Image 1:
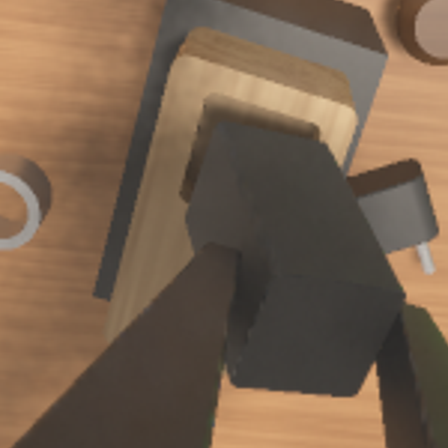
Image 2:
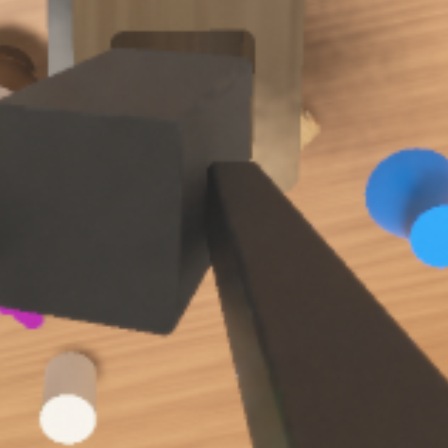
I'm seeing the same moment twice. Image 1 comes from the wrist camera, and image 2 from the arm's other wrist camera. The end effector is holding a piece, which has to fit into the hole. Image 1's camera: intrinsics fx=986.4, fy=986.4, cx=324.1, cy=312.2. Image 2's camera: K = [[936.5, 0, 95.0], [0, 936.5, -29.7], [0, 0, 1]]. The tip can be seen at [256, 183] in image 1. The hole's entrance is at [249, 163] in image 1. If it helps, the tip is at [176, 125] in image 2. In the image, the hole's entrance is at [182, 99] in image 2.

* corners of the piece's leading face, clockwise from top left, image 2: [107, 46], [253, 57], [247, 207], [103, 189]
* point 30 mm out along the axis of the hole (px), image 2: [197, 168]
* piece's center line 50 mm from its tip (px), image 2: [80, 211]

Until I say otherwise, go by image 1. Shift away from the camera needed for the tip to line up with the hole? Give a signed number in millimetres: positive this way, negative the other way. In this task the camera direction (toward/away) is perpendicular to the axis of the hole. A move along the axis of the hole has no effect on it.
-0.2
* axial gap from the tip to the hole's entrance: 12.4 mm
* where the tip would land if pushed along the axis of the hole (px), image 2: [171, 100]

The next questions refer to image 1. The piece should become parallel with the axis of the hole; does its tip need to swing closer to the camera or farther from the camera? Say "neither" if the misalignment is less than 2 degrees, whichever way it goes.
farther

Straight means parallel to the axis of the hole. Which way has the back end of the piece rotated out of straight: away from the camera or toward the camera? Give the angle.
Away from the camera, 12°
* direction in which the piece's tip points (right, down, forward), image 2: [0.31, -0.05, 0.95]
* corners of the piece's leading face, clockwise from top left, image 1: [216, 118], [331, 143], [291, 241], [182, 223]

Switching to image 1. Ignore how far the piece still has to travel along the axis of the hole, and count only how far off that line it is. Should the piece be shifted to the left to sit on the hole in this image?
Yes

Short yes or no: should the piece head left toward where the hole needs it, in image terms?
Yes
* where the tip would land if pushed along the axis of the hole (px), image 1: [258, 166]

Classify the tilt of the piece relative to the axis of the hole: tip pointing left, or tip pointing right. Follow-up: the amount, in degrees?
left, 16 degrees
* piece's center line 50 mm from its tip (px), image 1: [315, 333]

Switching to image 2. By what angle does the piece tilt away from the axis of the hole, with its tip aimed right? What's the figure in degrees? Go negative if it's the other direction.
15
